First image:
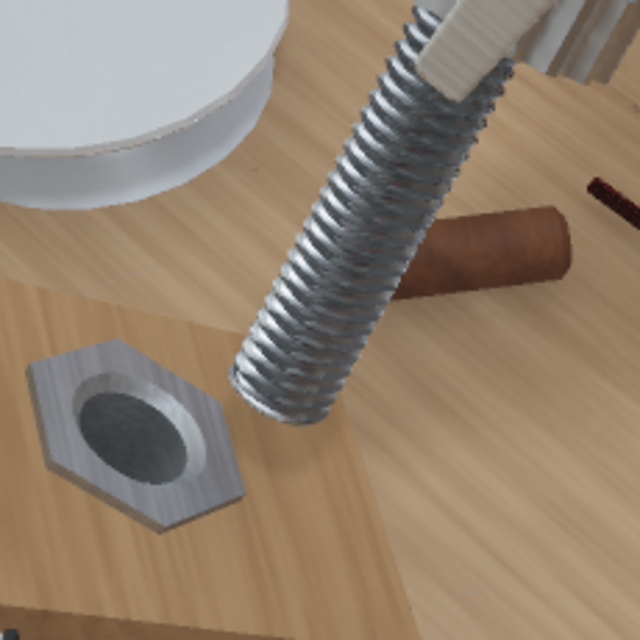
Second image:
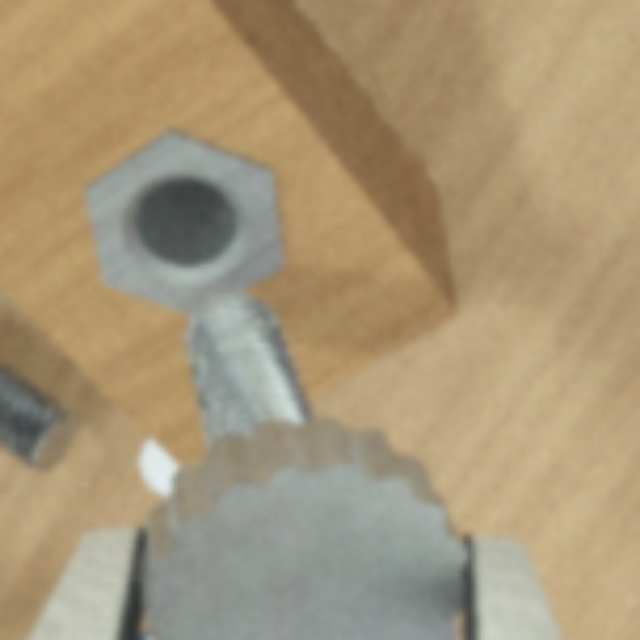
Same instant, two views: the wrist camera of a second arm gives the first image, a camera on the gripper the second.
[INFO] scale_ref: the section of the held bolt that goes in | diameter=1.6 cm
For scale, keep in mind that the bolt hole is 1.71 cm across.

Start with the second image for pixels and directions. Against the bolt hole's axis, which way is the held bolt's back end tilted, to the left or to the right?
Right
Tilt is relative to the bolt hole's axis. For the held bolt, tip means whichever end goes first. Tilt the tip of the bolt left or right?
Right
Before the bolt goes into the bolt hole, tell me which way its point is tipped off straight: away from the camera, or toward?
Away
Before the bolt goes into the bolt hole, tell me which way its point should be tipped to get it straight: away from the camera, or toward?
Toward
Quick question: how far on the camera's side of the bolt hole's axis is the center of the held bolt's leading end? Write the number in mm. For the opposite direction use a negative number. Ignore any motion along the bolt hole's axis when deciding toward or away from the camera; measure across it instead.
-12
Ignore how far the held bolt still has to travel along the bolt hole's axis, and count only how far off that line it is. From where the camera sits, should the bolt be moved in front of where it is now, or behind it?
in front
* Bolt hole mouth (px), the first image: [140, 429]
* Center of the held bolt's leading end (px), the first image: [276, 395]
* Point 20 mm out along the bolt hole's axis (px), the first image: [205, 338]
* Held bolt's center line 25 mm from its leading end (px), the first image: [351, 254]
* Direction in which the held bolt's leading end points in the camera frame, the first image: [-0.48, 0.74, 0.47]
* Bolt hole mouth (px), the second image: [185, 229]
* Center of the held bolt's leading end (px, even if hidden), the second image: [233, 336]
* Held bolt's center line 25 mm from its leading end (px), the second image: [253, 406]
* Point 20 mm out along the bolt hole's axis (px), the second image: [175, 291]
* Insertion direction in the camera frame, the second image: [-0.04, -0.64, 0.77]
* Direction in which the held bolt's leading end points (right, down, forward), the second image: [-0.21, -0.51, 0.83]
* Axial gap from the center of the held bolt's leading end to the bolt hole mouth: 13 mm
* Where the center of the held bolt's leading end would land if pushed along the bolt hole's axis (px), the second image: [237, 295]
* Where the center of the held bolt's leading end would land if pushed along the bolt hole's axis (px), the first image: [233, 450]
